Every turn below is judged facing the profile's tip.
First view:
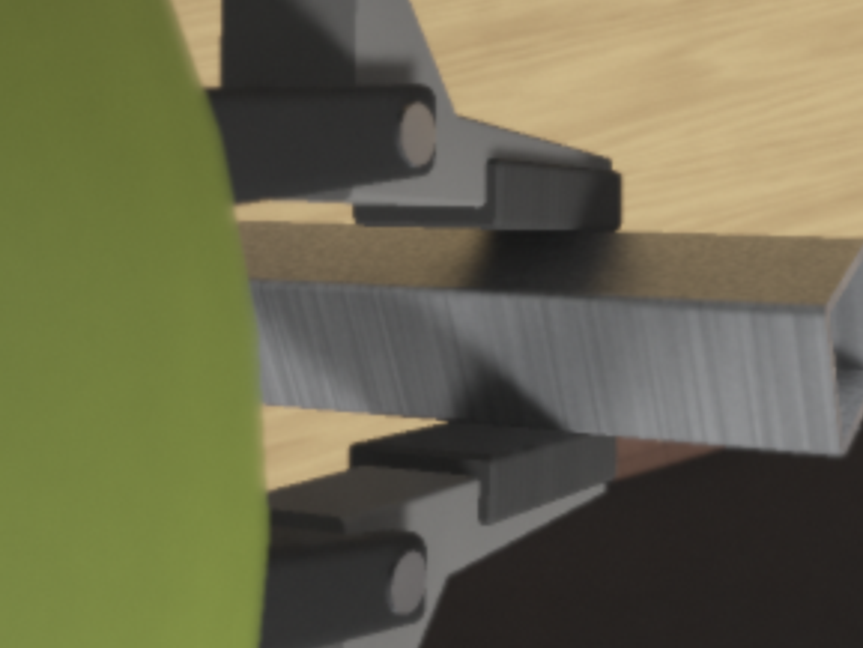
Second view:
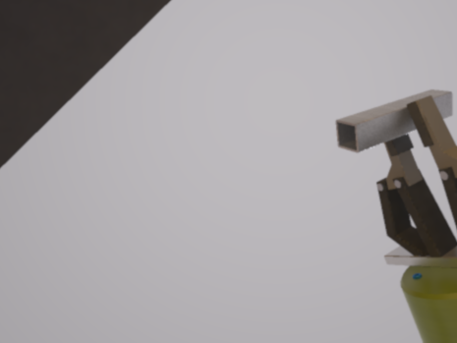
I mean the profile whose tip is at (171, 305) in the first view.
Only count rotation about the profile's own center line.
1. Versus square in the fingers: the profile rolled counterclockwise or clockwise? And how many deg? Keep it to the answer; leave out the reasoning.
clockwise, 25°
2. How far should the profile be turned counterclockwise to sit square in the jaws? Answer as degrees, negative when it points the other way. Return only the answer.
25
